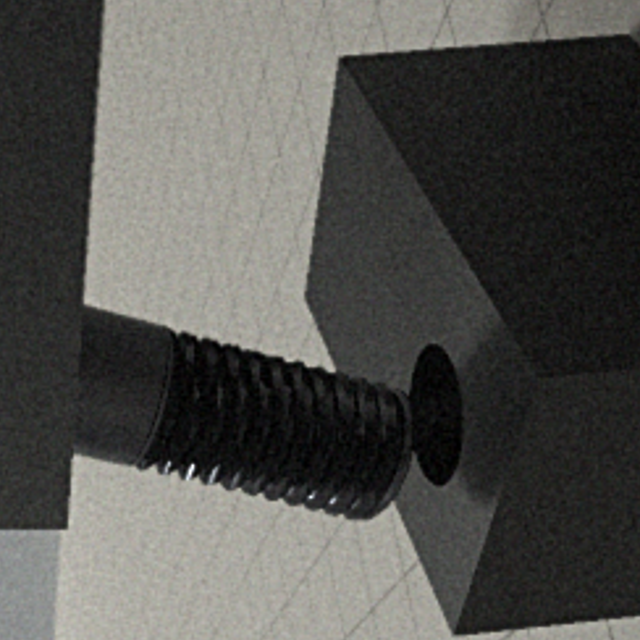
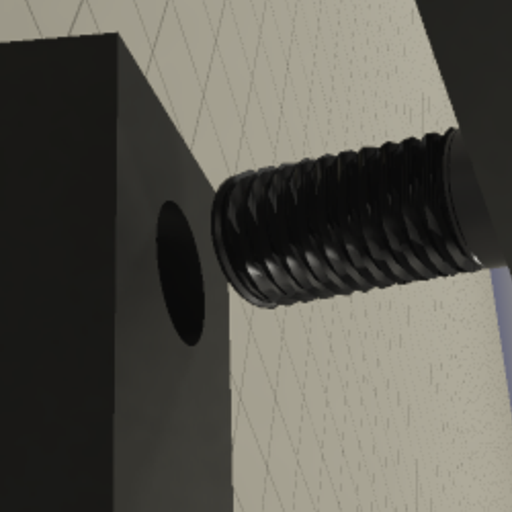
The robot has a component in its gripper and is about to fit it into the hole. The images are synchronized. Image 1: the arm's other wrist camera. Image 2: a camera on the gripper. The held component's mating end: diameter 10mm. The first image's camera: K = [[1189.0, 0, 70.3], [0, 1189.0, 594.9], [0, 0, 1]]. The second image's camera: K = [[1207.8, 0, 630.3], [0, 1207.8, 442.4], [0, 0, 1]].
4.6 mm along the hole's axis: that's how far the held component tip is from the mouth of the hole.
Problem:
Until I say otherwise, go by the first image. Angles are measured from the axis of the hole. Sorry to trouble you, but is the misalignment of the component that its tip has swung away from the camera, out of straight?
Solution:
Yes
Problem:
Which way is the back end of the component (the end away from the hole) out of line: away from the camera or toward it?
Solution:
Toward it
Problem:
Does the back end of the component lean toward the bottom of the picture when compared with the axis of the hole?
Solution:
No
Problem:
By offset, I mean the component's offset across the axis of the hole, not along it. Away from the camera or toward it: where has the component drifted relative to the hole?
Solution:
Toward it
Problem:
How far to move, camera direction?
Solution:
1.2 mm away from the camera.
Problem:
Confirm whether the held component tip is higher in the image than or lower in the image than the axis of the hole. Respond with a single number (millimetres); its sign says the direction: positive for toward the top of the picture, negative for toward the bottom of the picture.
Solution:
-2.5
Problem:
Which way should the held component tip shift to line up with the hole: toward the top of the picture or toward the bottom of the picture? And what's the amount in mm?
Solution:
Up, 2.5 mm
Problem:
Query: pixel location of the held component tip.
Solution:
(380, 455)
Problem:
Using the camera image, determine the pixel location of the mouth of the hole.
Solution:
(434, 415)
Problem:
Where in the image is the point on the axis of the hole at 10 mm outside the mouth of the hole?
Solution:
(298, 428)
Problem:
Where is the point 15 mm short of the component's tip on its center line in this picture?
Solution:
(185, 406)
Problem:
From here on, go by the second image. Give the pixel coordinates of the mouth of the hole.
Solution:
(181, 274)
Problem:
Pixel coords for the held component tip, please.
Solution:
(250, 242)
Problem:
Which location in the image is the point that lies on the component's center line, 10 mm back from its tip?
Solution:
(372, 218)
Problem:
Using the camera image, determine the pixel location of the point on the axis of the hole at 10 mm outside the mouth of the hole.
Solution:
(324, 259)
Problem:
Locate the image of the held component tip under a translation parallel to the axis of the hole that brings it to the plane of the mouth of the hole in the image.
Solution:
(186, 248)
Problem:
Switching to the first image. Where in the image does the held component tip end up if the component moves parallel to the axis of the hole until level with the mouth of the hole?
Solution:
(443, 449)
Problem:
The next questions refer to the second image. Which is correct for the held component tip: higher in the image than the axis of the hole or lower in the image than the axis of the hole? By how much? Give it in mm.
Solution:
Higher, 1.7 mm
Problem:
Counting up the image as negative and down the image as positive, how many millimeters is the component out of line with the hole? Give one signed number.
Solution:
-1.7 mm
